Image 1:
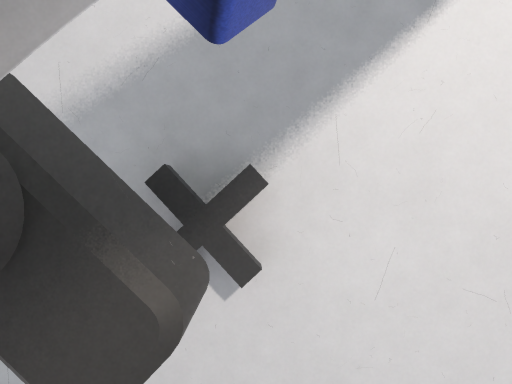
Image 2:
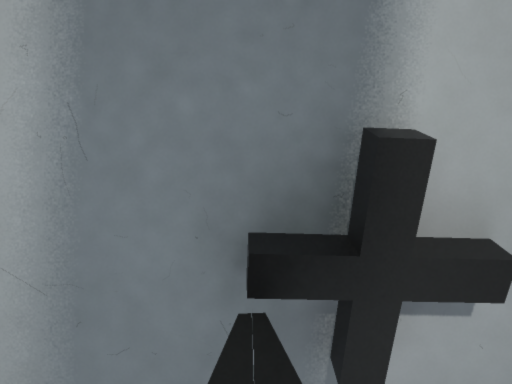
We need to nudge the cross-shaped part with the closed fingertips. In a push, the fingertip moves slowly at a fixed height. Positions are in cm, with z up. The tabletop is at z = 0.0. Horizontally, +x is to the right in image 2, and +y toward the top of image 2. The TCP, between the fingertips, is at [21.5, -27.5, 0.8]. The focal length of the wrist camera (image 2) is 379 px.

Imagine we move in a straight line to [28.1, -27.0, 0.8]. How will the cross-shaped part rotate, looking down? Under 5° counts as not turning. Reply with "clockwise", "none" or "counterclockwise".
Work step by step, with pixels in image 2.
The push goes from [252, 319] to [439, 303].
In image 2, it goes mostly right.
The center of mass is at [374, 267].
The push's line passes below the center of mass.
Pushing right, below the center of mass, turns it counterclockwise.
Answer: counterclockwise
